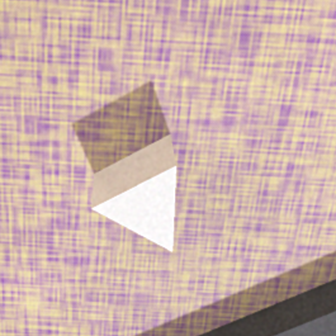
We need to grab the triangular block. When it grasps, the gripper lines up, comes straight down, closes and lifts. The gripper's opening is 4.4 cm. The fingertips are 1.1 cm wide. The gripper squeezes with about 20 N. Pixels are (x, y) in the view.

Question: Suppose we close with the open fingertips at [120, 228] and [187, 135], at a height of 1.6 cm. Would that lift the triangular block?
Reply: Yes
